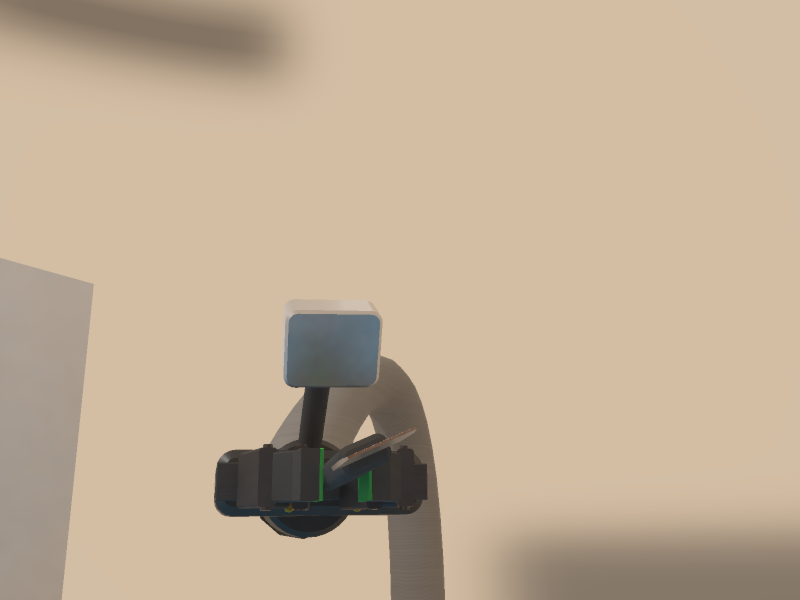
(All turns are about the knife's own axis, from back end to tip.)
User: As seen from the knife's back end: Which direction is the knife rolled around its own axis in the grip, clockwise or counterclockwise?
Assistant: Clockwise
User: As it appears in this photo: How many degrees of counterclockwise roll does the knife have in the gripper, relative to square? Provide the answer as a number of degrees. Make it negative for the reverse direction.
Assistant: 24
